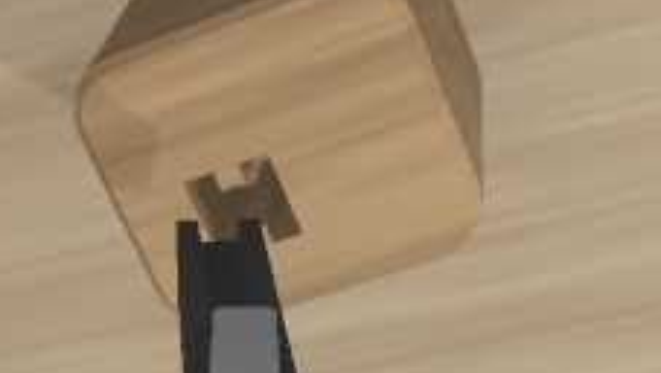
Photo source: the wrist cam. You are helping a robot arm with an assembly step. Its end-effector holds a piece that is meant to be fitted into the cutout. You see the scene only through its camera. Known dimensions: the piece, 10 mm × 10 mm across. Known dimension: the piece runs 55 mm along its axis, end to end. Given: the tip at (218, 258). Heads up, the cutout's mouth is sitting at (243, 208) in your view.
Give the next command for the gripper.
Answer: Tilt the piece's rear end 8° to the left and 11° away from the viewer, pivoting on its tip. Turn it 23° anticlockwise, as seen from its rear end. Shift the piece 1.1 mm to the right and 3.4 mm toward the viewer. Then guide it straight in.
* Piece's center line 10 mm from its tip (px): (222, 285)
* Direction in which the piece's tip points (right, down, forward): [-0.06, -0.36, 0.93]
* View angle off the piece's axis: 18°
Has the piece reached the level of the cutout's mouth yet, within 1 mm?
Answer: No
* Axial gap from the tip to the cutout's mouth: 8.2 mm
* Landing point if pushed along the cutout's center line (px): (227, 229)
